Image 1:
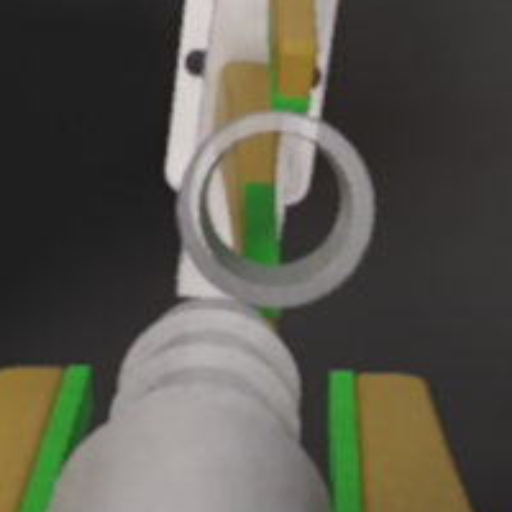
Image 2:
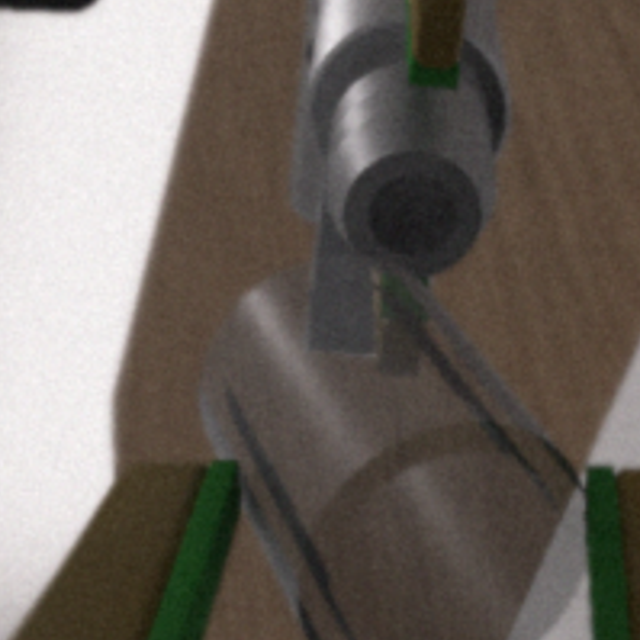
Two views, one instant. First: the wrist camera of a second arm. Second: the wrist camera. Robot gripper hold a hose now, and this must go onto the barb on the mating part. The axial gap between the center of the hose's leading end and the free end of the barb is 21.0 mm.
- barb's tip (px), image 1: (213, 359)
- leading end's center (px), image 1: (275, 208)
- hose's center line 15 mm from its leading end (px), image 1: (275, 202)
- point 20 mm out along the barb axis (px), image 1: (225, 268)
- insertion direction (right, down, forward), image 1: [-0.01, 0.26, -0.97]
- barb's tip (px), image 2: (412, 215)
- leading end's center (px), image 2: (328, 374)
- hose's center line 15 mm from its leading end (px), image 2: (391, 473)
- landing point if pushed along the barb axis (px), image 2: (335, 261)
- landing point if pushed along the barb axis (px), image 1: (270, 296)
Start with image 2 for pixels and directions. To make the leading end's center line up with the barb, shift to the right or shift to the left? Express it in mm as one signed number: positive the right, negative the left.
+7
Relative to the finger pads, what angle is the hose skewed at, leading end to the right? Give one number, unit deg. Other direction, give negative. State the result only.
-22
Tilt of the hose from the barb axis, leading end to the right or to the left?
left
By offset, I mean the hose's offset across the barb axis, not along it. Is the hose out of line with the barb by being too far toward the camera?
No
